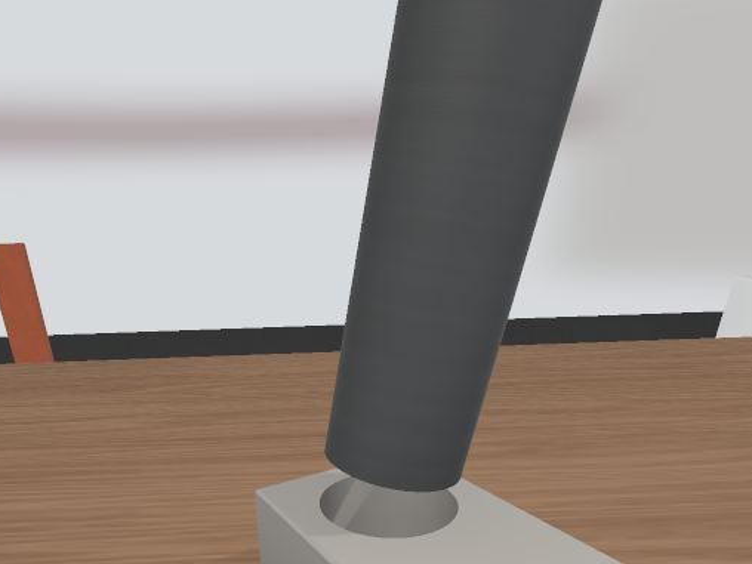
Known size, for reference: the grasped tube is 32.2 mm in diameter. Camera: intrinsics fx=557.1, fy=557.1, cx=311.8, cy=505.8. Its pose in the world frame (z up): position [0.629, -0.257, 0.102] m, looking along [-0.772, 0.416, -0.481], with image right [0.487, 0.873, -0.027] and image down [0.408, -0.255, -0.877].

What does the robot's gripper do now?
Tilt the grasped tube's back end 9 degrees left, pivoting on its tip. Move the grasped tube 0.0006 m left. Then push it straight in.
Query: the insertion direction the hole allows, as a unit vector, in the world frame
[0.00, 0.00, -1.00]
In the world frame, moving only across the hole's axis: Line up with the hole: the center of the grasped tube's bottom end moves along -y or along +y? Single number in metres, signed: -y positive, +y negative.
0.0006
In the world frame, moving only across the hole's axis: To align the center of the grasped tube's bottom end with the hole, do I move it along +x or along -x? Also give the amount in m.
0.0003 m -x
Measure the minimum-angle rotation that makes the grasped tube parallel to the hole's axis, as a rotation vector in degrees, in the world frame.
[9, -4, 0]
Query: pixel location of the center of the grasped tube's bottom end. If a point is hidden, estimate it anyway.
(392, 459)
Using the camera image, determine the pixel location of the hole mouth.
(387, 501)
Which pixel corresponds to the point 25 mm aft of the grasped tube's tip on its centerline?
(416, 352)
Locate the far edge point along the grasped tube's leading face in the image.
(392, 436)
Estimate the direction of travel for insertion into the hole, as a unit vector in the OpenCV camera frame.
[0.03, 0.88, 0.48]
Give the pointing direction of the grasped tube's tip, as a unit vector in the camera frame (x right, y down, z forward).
[-0.14, 0.87, 0.47]
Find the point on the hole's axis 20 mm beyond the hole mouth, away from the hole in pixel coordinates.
(391, 424)
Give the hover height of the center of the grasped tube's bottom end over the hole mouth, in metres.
0.0112
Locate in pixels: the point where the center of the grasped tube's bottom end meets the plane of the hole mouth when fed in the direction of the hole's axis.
(390, 501)
